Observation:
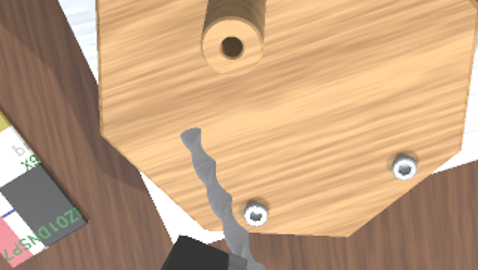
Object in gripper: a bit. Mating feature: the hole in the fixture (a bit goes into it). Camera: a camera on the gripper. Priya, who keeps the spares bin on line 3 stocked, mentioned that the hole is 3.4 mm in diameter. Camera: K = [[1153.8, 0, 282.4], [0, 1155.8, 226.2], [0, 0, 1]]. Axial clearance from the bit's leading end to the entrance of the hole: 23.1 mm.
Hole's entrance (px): (231, 47)
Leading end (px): (190, 132)
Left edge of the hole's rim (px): (220, 45)
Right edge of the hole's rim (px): (242, 49)
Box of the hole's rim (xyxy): [220, 37, 242, 57]
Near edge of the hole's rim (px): (233, 37)
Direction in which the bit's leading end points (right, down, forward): [-0.31, -0.61, 0.73]
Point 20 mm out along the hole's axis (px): (225, 101)
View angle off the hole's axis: 22°
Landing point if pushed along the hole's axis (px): (202, 67)
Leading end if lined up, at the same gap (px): (223, 111)

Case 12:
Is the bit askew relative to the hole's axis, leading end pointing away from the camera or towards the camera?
Towards

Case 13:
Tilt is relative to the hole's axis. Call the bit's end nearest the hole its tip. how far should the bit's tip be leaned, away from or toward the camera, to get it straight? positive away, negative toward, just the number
+7°

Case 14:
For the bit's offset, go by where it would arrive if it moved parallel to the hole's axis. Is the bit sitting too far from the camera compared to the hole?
Yes

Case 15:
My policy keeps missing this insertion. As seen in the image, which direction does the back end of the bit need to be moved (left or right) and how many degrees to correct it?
Left, 20 degrees

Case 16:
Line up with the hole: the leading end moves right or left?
Right
